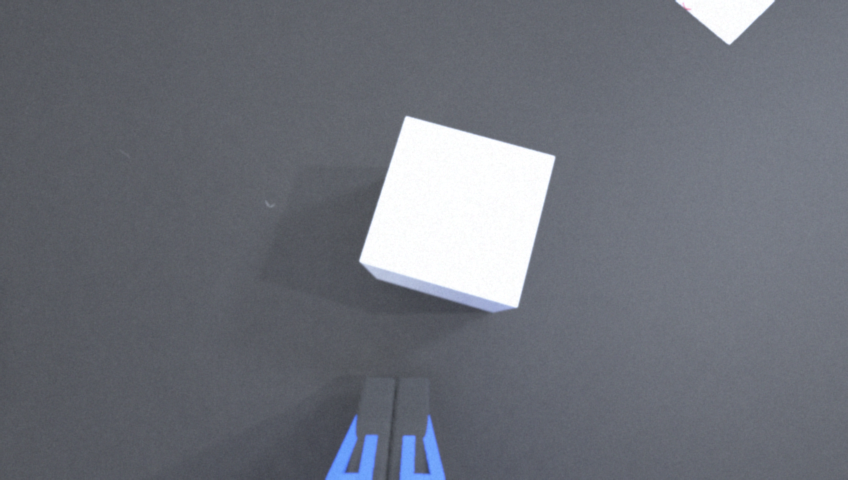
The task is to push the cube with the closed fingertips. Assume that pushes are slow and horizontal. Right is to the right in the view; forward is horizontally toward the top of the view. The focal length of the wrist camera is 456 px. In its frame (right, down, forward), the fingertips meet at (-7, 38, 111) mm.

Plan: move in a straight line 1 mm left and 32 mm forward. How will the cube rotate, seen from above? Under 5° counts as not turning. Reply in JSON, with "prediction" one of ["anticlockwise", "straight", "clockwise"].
{"prediction": "clockwise"}
